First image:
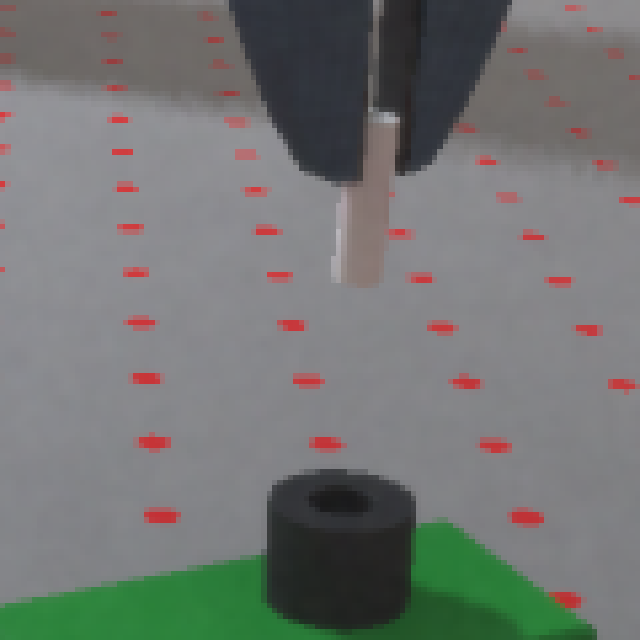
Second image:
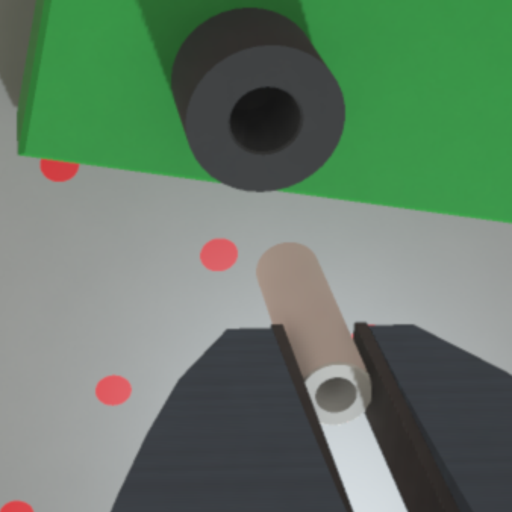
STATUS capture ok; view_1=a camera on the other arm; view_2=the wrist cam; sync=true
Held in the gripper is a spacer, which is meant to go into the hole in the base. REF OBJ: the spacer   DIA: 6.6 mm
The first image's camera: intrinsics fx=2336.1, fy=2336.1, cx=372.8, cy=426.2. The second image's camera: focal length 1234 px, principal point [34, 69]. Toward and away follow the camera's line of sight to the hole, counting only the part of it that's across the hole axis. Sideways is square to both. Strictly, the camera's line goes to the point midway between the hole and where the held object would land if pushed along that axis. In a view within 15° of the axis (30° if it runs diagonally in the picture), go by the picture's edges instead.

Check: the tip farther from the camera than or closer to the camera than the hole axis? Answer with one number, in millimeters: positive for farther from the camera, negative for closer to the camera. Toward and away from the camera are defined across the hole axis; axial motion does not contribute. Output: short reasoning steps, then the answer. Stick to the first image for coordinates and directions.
The first image: tip at [357, 278], hole at [342, 500]
The second image: tip at [287, 270], hole at [265, 120]
Let g be the gap along the axis, d the offset away from the first image's camera, and s the offset to the right in the first image
s ≈ 0.1 mm
In the first image it looks 29.4 mm out along the axis: 0.91 g + 0.41 d = 29.4
In the second image it looks -4.8 mm across the axis (right is positive): -0.93 d - 0.37 s = -4.8
Solving: g = 30.0 mm, d = 5.1 mm
So: +5.1
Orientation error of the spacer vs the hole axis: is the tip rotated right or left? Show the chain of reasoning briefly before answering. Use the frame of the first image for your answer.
Tip at [357, 278]
20 mm back along its center line: [372, 132]
If it were straight, that would be at [366, 132]
The difference has a component of 5.5 px right
At about 7.73 px/mm, that's 5.5 / 7.73 = 0.7 mm
Its tail end leans asin(0.7 / 20) = 2° that way, so its tip points left
So: Left
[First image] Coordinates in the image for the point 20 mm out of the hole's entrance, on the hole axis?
[351, 362]
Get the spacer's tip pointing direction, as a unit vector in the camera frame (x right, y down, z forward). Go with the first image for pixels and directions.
[-0.10, 0.92, 0.38]
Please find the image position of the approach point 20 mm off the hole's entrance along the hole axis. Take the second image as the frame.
[301, 193]
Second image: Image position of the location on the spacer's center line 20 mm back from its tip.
[330, 380]
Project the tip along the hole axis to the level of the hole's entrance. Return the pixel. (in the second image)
[237, 148]
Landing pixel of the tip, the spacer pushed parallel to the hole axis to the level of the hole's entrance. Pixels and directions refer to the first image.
[344, 484]
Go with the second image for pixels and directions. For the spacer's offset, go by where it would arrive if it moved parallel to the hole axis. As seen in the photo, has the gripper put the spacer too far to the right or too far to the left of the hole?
It has put it too far to the left.
